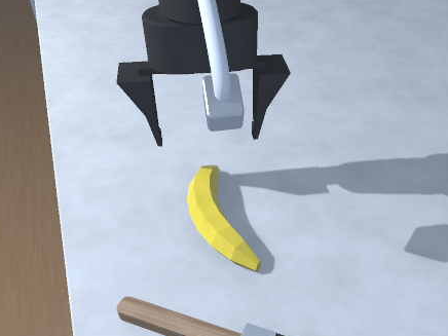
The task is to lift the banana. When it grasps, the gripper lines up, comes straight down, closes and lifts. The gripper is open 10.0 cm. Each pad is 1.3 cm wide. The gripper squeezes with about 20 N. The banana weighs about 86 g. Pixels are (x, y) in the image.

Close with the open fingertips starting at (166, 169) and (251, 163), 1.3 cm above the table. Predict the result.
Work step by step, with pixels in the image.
Way in: clear.
The fingers overlap it by 0.6 cm from their tips.
They meet a corner or a slope.
That's too steep for friction to hold.
Answer: It slips out of the fingers as they lift.
